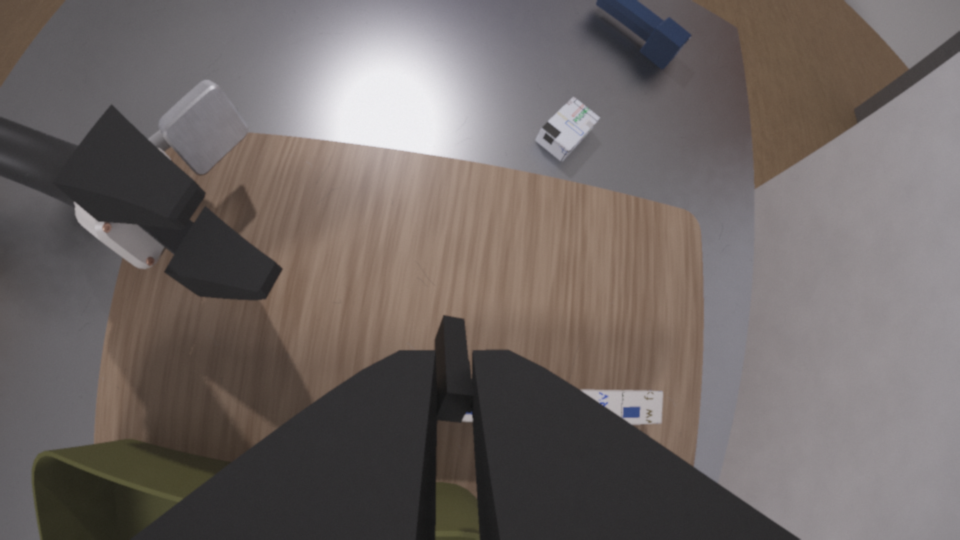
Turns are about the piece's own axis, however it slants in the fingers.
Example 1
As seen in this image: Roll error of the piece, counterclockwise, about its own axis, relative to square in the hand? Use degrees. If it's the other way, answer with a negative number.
-16

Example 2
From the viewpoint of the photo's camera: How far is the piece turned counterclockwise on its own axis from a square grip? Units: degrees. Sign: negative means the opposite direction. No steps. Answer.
-16

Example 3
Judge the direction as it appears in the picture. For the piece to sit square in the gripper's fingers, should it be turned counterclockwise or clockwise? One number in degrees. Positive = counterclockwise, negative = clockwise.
16

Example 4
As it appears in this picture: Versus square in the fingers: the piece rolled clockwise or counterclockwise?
clockwise
